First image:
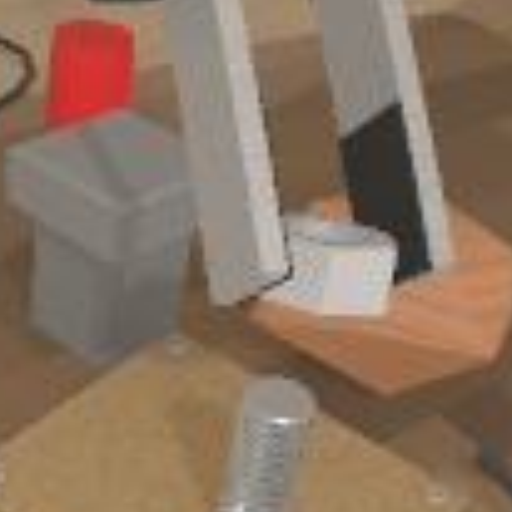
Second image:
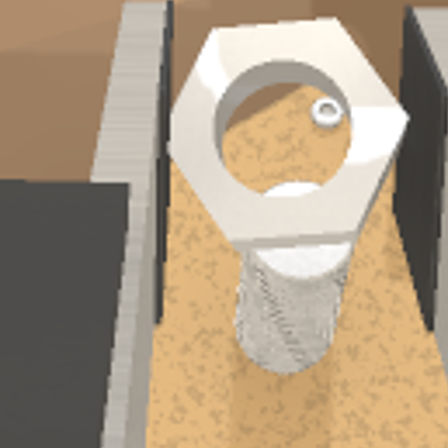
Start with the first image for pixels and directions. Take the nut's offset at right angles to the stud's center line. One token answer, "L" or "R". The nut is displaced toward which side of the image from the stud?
R

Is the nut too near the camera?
No

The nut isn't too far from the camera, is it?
Yes, it is.

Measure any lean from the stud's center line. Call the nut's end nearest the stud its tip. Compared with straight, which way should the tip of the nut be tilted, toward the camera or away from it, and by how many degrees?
Away from the camera, 18°

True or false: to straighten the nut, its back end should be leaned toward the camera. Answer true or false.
true

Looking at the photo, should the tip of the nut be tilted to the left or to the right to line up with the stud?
To the left.

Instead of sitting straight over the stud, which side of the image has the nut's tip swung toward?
Right

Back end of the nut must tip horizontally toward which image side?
Right
